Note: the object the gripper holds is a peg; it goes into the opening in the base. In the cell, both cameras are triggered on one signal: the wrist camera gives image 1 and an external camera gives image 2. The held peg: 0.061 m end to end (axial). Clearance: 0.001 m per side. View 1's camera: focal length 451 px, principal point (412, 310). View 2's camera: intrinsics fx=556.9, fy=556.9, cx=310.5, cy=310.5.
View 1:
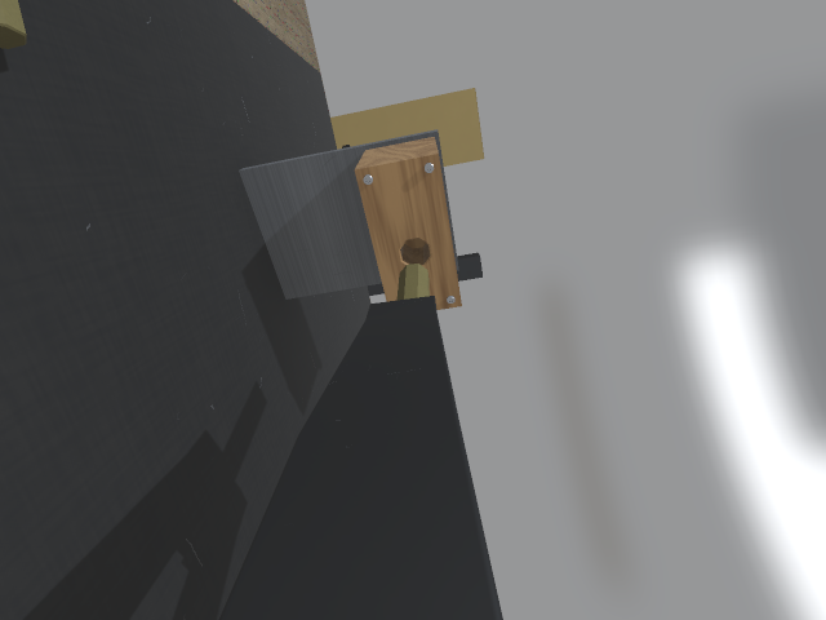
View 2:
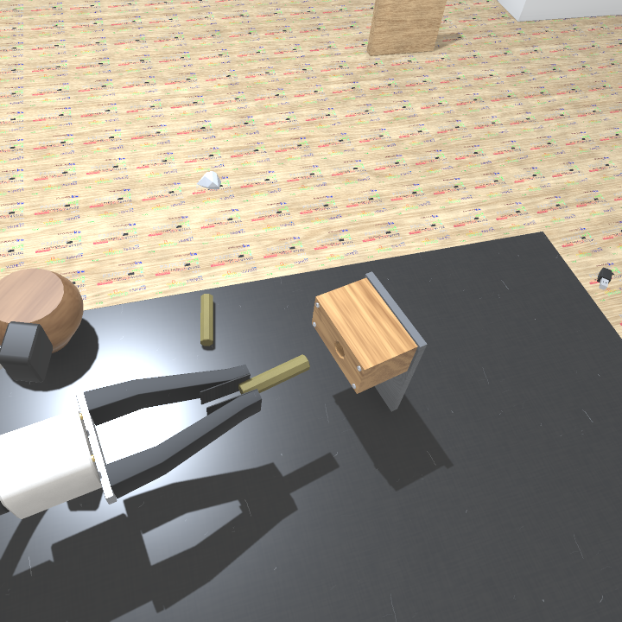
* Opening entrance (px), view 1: (415, 253)
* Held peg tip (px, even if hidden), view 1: (414, 276)
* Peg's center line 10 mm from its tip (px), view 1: (414, 286)
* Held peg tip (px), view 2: (306, 361)
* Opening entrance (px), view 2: (339, 349)
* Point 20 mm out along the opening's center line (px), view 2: (319, 357)
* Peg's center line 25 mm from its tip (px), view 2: (280, 373)
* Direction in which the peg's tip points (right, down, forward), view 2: [0.86, -0.38, 0.34]
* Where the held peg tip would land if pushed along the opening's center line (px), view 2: (338, 348)
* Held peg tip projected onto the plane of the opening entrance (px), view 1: (414, 250)

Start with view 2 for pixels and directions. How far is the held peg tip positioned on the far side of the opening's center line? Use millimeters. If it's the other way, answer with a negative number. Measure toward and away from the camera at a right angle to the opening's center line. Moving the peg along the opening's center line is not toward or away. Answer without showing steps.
0.8
